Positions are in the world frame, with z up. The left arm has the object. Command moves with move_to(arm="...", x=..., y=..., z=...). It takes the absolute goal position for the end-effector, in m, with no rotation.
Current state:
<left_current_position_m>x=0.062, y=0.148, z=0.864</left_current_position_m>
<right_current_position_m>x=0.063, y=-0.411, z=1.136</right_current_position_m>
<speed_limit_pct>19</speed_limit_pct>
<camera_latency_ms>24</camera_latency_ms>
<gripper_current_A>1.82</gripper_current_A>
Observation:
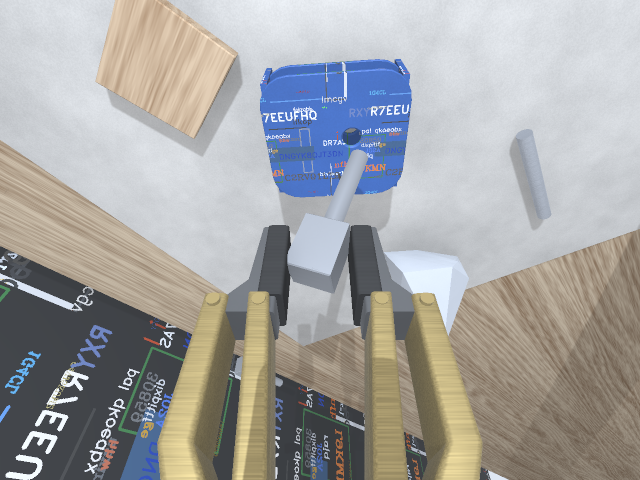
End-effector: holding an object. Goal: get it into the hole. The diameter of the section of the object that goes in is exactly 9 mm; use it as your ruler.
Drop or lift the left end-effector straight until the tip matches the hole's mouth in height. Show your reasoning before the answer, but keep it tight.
Now at x=0.062, y=0.148, z=0.864
Move by x=0.000, y=0.000, z=-0.013
x: 0.062 + 0.000 = 0.062
y: 0.148 + 0.000 = 0.148
z: 0.864 - 0.013 = 0.851
Final answer: move_to(arm="left", x=0.062, y=0.148, z=0.851)
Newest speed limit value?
19%
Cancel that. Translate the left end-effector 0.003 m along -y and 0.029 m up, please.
move_to(arm="left", x=0.062, y=0.145, z=0.893)
